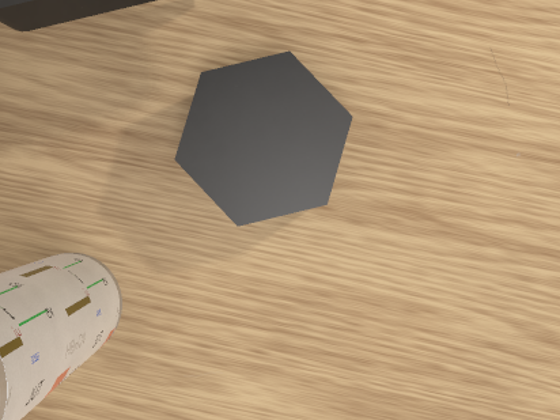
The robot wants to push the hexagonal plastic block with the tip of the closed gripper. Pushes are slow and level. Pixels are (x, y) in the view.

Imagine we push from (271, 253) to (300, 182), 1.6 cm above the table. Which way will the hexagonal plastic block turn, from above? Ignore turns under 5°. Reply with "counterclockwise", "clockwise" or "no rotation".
counterclockwise

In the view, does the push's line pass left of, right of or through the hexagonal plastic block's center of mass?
Right of it

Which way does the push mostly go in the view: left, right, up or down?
up
